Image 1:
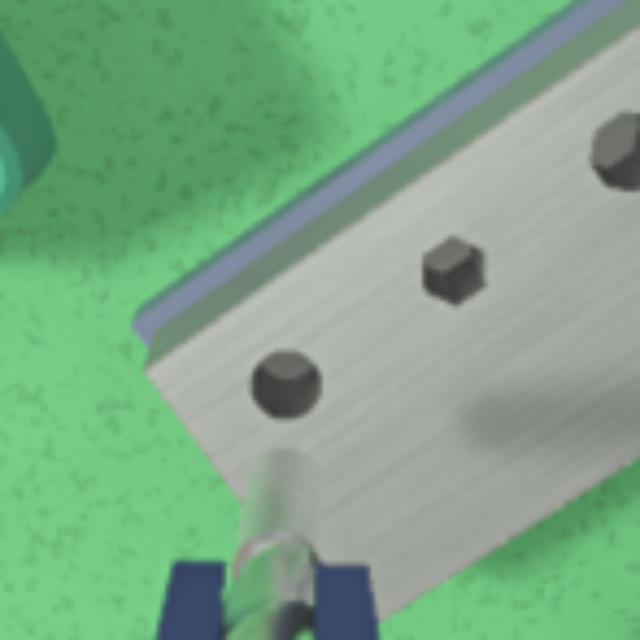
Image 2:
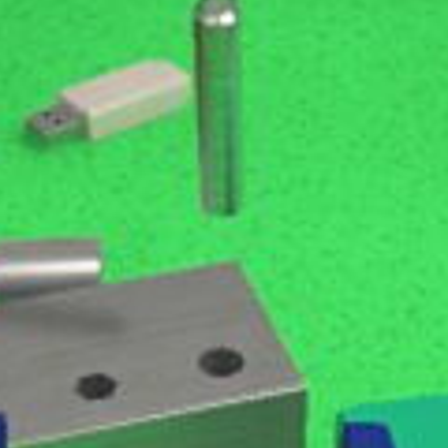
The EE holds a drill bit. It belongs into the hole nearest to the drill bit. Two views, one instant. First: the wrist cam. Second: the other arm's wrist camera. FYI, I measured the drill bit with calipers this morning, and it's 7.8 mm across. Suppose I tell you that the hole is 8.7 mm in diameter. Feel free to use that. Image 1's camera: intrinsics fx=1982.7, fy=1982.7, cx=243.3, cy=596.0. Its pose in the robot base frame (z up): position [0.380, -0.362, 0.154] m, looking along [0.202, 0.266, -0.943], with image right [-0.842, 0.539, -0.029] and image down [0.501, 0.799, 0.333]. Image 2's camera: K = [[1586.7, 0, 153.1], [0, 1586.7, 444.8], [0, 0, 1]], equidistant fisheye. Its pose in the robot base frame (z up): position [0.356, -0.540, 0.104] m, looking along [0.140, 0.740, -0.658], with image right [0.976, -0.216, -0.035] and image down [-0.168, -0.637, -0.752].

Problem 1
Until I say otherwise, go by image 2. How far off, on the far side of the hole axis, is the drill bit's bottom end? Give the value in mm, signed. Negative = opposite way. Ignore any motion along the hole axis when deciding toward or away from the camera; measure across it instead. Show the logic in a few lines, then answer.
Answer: Image 2: leading end at (223, 207), hole at (220, 362)
Image 1: leading end at (285, 483), hole at (286, 385)
Let g be the gap along the axis, d the offset away from image 2's camera, and s the offset to the right in image 2
s ≈ 0.7 mm
In image 2 it looks 26.9 mm out along the axis: 0.79 g + 0.62 d = 26.9
In image 1 it looks 10.2 mm out along the axis: 0.23 g + 0.91 d + 0.34 s = 10.2
Solving: g = 31.8 mm, d = 2.9 mm
Final answer: +2.9
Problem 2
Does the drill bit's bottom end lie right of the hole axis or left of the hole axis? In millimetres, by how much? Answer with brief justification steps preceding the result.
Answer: Leading end at (223, 207), hole at (220, 362)
Gap along the axis ≈ 32.2 mm
Pushed straight in, it lands at (224, 353)
Its miss has a component of 3.7 px right
Scale that way ≈ 5.39 px/mm
Offset = 3.7 / 5.39 = 0.7 mm
Final answer: Right, 0.7 mm
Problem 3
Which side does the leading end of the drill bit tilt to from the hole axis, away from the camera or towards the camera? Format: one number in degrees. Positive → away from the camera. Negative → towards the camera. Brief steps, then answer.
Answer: If it were straight, the drill bit would be seen about 57° from end-on
It's seen about 52° from end-on
Its back end leans 57 - 52 = 5° towards the camera, so its leading end points away from the camera
Final answer: +5
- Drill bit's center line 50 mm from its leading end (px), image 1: (273, 605)
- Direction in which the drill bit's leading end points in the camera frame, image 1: [0.04, -0.25, 0.97]
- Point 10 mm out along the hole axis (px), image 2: (220, 318)
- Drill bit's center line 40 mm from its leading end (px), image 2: (216, 9)
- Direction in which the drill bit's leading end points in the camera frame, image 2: [0.05, 0.69, 0.72]
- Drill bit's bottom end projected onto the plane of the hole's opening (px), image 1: (287, 408)
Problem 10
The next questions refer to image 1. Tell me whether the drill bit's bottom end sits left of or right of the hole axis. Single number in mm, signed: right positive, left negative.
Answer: +0.2
